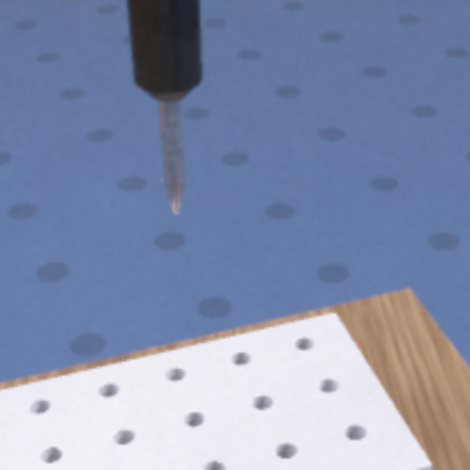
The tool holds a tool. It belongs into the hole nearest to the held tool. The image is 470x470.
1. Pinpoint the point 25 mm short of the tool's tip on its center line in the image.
(165, 25)

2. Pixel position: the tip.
(176, 213)

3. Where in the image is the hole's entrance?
(193, 418)

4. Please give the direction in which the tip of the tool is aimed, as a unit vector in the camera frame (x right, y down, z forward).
[0.00, 0.70, 0.72]

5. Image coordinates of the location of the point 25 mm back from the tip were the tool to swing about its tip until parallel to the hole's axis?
(156, 26)

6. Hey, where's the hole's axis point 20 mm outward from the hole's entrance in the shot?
(183, 325)

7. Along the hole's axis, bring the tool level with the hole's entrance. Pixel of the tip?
(198, 426)

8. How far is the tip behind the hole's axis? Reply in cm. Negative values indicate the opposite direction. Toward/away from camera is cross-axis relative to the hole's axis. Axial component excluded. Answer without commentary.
-0.19

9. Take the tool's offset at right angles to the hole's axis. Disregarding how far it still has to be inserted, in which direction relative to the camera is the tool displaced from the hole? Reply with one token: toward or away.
toward
